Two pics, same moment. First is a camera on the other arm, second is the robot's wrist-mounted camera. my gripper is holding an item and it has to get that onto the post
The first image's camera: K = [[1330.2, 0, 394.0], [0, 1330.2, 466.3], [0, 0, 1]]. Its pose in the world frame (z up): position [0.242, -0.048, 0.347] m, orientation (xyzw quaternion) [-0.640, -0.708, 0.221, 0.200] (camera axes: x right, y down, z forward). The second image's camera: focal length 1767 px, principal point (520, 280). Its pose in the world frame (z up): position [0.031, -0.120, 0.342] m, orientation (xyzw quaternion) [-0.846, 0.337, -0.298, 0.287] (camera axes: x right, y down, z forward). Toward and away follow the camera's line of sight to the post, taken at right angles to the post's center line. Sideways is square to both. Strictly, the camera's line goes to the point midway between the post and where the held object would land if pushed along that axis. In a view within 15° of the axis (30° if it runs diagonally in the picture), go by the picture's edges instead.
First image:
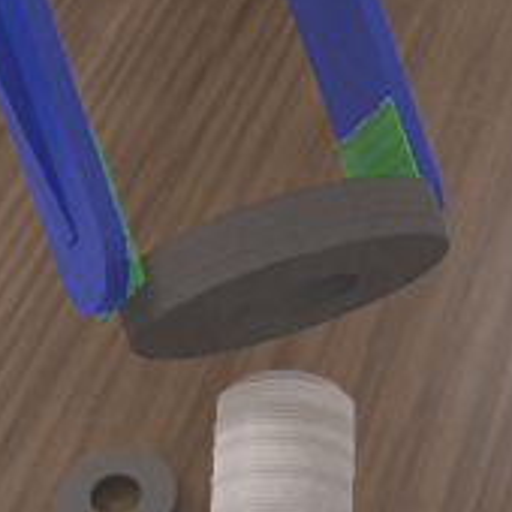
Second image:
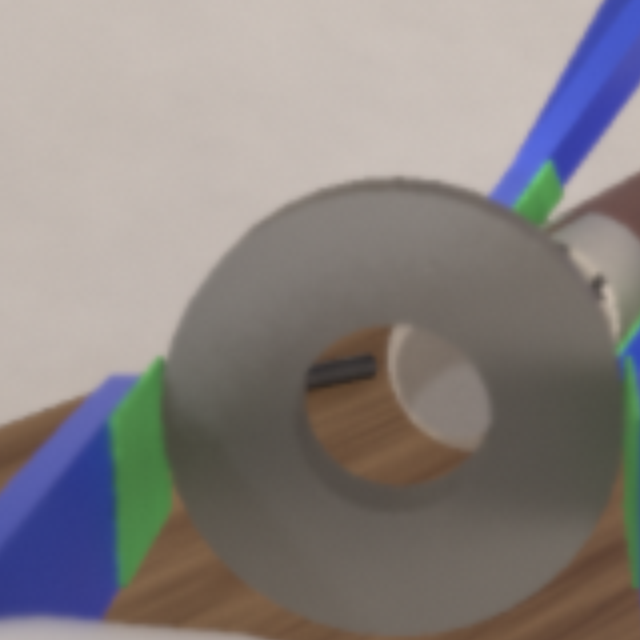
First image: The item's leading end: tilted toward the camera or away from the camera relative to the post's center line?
away
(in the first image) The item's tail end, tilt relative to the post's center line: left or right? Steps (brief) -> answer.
Leading end at (293, 301)
10 mm back along its center line: (267, 225)
If it were straight, that would be at (296, 229)
The difference has a component of 28.7 px left
At about 8.06 px/mm, that's 28.7 / 8.06 = 3.6 mm
Its tail end leans asin(3.6 / 10) = 21° that way, so its leading end points right
So: left
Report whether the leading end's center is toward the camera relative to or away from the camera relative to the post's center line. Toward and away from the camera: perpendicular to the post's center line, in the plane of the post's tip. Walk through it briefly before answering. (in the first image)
The first image: leading end at (293, 301), post at (286, 390)
The second image: leading end at (399, 396), post at (451, 377)
Let g be the gap along the axis, d the offset away from the first image's camera, and s the offset to the right in the first image
s ≈ 0.4 mm
In the first image it looks 11.0 mm out along the axis: 0.92 g - 0.38 d = 11.0
In the second image it looks 5.0 mm out along the axis: 0.55 g + 0.73 d + 0.4 s = 5.0
Solving: g = 11.2 mm, d = -1.8 mm
So: toward
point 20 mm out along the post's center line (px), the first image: (292, 244)
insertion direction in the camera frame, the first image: [-0.01, 0.94, -0.33]
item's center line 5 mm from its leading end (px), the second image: (394, 412)
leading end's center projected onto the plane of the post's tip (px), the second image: (454, 360)
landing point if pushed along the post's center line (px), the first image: (290, 385)
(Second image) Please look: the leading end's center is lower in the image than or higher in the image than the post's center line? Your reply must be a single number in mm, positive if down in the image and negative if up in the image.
-1.2
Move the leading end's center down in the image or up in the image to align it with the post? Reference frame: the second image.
down
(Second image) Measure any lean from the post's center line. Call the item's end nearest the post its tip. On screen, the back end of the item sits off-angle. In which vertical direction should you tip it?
Up
